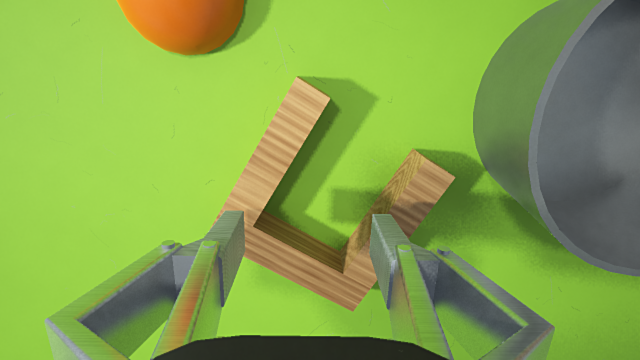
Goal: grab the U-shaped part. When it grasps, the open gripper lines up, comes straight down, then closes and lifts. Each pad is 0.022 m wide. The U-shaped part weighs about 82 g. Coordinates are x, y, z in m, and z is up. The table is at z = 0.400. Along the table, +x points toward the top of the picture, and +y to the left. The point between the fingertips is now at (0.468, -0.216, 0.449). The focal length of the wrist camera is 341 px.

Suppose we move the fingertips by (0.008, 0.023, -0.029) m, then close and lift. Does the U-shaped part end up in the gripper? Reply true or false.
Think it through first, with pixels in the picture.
Open fingertips: (211, 196) and (322, 199)
Their height above the table: 0.020 m
Way in: clear.
The fingers overlap it by 0.007 m from their tips.
Width at the pads: 0.032 m
Once gripped, the pads press on it head-on.
Weight: about 82 g
Center of mass: (318, 211), 0.043 m horizontally from the middle of where it's gripped
The pads can hold that.
Answer: true
